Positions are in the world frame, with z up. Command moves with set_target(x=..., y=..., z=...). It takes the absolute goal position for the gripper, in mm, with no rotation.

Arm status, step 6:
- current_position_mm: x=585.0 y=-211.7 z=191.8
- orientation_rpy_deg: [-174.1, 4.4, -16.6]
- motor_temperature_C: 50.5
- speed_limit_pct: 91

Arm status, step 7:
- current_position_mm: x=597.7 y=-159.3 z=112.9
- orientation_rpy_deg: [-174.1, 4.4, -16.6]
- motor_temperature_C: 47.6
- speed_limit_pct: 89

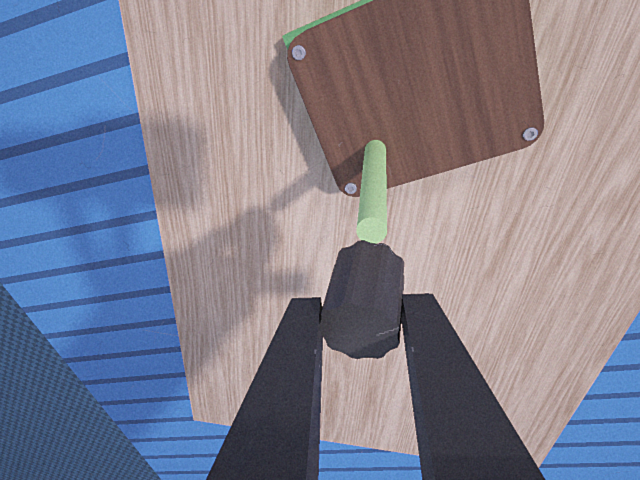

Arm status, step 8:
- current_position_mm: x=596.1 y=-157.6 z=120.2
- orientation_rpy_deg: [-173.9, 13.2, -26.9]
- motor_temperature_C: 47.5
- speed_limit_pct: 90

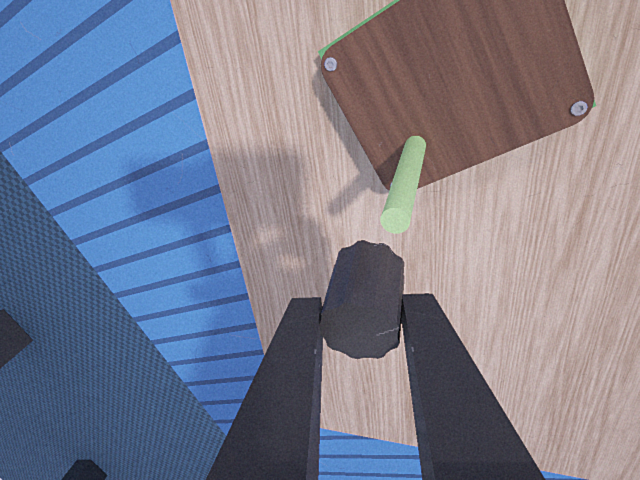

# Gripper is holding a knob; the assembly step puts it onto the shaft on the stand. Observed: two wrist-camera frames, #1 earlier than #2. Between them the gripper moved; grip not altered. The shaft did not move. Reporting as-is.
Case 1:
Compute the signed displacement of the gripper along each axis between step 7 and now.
x=-1.6 y=1.7 z=7.3

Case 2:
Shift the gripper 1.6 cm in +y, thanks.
set_target(x=596.1, y=-141.6, z=120.2)
